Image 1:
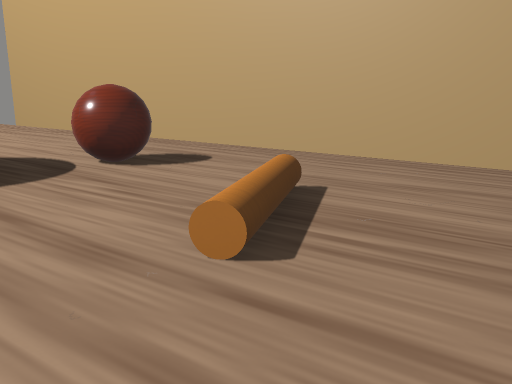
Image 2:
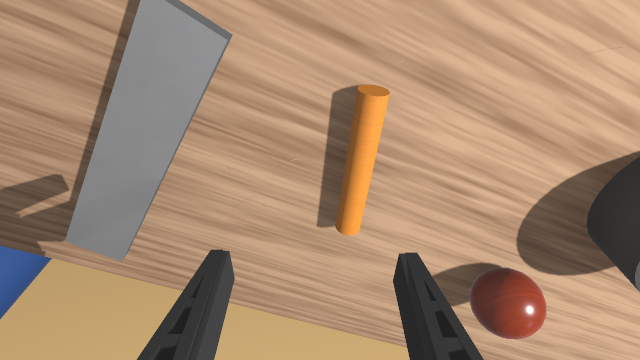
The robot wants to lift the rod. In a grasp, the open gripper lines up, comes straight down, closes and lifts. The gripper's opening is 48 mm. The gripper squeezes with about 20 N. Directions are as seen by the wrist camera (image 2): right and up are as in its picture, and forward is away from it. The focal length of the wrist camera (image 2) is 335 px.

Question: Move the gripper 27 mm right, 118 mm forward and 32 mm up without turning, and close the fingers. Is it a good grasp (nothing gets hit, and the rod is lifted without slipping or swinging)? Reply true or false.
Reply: true

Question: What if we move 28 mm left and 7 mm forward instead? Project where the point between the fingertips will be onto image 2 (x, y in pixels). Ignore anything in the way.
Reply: [226, 260]

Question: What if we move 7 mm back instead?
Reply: [313, 272]

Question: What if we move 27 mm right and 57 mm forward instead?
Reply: [373, 234]

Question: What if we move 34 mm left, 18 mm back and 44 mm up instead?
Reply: [171, 103]
